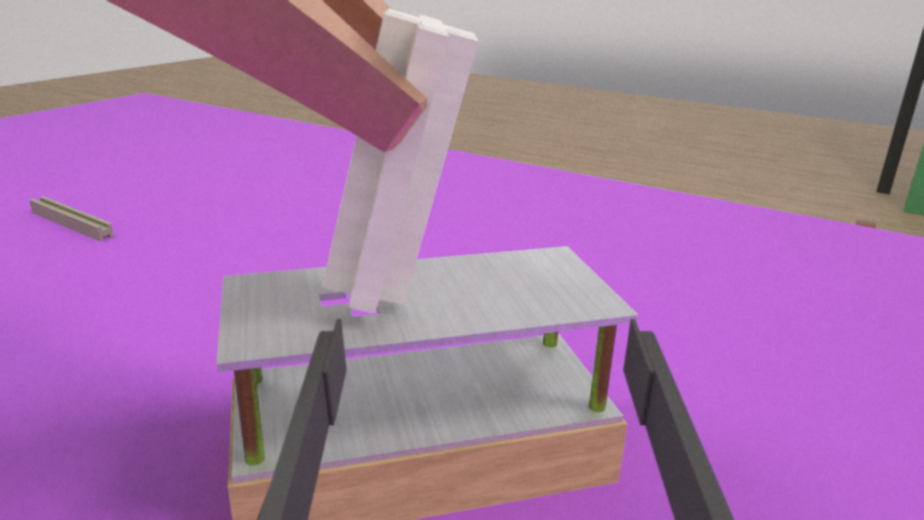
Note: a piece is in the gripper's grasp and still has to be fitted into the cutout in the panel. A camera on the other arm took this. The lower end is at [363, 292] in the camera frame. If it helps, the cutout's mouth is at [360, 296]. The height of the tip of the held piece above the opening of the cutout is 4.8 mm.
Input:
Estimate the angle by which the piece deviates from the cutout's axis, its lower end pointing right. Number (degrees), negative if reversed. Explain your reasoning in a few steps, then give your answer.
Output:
Lower end at [363, 292]
50 mm back along its center line: [410, 107]
If it were straight, that would be at [356, 100]
The difference has a component of 53.1 px right
At about 4.32 px/mm, that's 53.1 / 4.32 = 12.3 mm
Its tail end leans asin(12.3 / 50) = 14° that way, so its lower end points left
So: -14
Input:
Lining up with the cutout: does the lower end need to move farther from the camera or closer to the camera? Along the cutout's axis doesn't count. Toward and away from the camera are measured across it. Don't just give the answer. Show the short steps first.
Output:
Lower end at [363, 292], cutout at [360, 296]
Gap along the axis ≈ 4.8 mm
Pushed straight in, it lands at [363, 308]
Its miss has a component of 12.7 px closer to the camera
Scale that way ≈ 1.73 px/mm
Offset = 12.7 / 1.73 = 7.3 mm
So: farther
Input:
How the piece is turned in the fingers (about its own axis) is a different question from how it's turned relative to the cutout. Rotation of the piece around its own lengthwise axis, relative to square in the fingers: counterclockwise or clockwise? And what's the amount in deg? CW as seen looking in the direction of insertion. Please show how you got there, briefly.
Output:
Across its lower end, its midline runs from [325, 284] to [400, 300]
Square in the fingers, that would run from [328, 279] to [398, 304]
So it's rolled about 17° counterclockwise
So: counterclockwise, 17 degrees
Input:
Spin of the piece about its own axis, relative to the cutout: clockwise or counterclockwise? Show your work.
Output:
Across its lower end, its midline runs from [325, 284] to [400, 300]
Matched to the cutout, that would run from [325, 287] to [399, 296]
So it's rolled about 10° clockwise
So: clockwise
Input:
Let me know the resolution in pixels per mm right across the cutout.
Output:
3.7
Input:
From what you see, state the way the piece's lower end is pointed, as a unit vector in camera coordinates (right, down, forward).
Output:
[-0.28, 0.88, 0.39]
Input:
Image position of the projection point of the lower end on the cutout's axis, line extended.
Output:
[360, 280]
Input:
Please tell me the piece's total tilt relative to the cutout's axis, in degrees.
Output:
14 degrees
